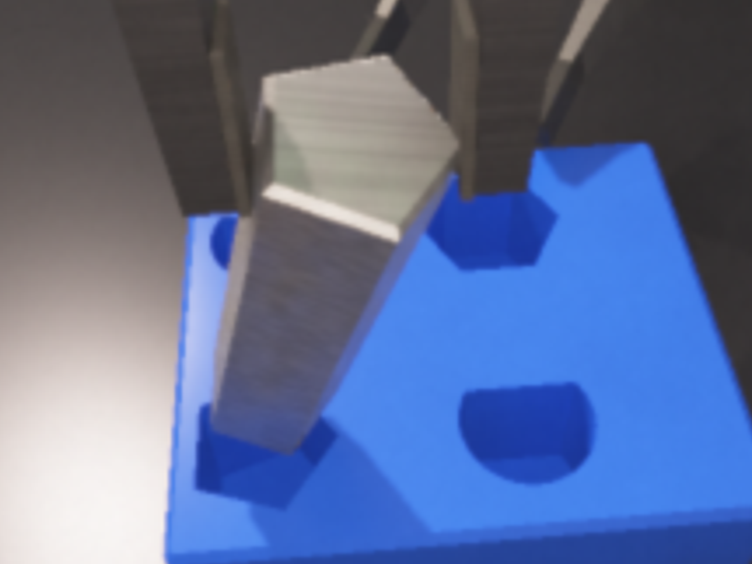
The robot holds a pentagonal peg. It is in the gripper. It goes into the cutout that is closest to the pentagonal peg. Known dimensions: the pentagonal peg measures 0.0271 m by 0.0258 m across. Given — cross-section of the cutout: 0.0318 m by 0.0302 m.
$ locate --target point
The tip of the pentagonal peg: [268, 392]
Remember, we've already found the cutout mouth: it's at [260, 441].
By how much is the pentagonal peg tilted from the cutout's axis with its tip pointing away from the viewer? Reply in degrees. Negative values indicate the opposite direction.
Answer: 16
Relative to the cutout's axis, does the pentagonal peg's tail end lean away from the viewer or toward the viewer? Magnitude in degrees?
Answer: 16 degrees toward
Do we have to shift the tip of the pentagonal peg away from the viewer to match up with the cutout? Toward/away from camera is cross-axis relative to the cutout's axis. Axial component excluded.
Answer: no
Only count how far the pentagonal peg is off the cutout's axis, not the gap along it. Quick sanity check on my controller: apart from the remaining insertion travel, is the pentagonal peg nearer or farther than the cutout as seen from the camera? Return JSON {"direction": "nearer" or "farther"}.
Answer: {"direction": "farther"}
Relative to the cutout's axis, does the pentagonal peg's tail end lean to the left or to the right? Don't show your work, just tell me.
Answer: right
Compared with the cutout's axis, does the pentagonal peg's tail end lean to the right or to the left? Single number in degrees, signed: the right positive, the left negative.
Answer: 10
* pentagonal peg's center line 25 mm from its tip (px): [283, 348]
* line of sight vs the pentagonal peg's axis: 19 degrees
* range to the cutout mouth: 21.5 cm
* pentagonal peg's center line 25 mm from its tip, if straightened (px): [253, 321]
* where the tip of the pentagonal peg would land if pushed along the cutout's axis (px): [274, 421]
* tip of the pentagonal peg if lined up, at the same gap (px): [253, 412]
